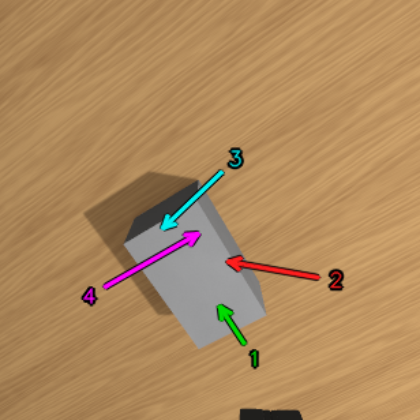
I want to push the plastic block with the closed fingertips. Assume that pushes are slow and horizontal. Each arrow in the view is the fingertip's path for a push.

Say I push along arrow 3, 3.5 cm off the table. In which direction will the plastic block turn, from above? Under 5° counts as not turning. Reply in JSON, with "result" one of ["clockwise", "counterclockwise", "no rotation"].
{"result": "counterclockwise"}
